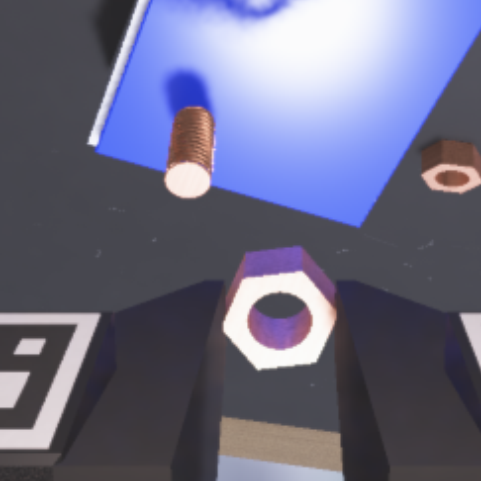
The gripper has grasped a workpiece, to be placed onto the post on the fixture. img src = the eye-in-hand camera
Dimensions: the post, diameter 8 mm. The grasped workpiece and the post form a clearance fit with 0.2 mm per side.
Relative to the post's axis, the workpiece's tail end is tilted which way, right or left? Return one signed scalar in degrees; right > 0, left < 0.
-3
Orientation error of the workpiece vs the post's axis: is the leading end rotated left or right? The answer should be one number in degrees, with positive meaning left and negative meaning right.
-3
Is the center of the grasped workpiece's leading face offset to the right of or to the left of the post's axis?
right
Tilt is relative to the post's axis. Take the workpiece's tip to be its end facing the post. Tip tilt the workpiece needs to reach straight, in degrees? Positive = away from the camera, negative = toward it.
-17°
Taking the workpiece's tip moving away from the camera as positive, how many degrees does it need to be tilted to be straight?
-17°
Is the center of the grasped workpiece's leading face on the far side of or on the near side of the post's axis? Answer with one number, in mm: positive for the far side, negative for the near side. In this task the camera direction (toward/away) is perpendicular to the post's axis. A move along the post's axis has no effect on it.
-3.8
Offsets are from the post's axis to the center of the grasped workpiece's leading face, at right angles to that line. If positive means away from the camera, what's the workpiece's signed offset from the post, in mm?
-3.8 mm
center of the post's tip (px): (187, 180)
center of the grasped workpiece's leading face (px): (279, 291)
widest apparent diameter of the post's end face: 47 px
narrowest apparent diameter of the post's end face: 35 px
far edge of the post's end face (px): (187, 198)
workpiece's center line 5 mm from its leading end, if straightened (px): (281, 322)
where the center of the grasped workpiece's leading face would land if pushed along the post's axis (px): (275, 165)
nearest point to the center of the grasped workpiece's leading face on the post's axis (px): (173, 308)
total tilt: 18 degrees
